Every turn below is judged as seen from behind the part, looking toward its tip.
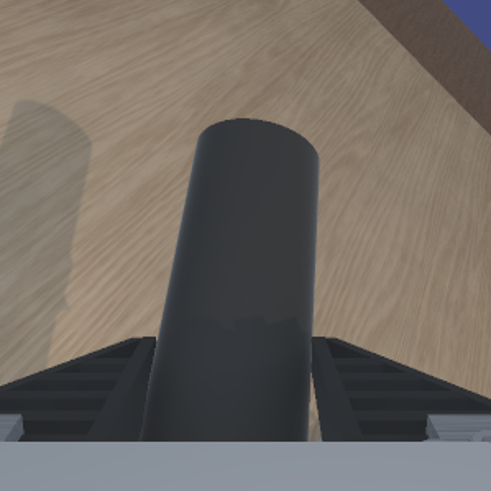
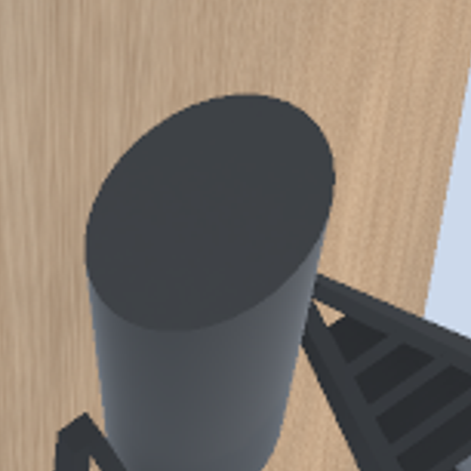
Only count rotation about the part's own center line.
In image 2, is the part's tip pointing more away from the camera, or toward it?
Toward
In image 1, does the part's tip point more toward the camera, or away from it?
Away
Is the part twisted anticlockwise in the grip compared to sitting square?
No
